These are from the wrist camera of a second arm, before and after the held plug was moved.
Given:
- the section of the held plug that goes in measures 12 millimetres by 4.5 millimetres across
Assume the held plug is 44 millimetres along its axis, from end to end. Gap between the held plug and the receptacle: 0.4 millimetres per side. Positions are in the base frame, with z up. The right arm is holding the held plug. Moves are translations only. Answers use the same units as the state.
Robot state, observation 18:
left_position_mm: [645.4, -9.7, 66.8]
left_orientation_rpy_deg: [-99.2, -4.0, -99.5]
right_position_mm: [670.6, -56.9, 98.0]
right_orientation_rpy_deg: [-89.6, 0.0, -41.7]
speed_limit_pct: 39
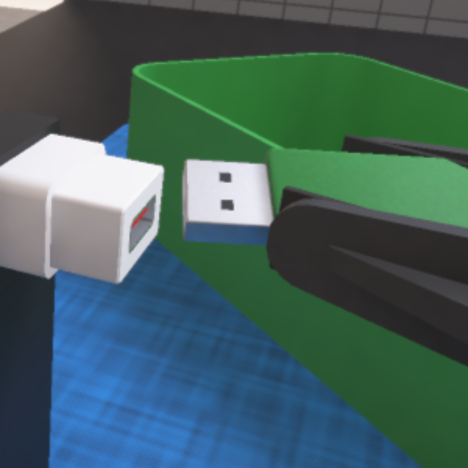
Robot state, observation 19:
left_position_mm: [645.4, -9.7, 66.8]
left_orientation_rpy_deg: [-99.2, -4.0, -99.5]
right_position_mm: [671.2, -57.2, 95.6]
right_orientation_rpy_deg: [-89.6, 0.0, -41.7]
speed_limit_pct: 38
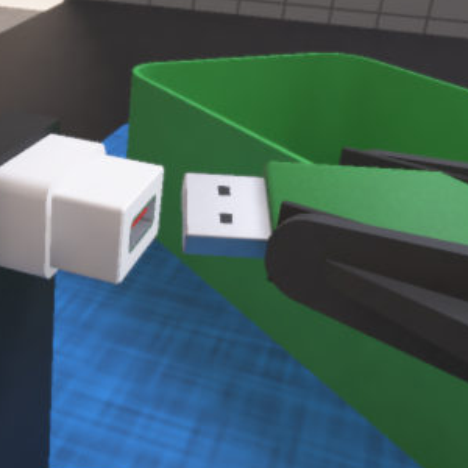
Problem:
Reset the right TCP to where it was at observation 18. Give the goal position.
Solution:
[670.6, -56.9, 98.0]
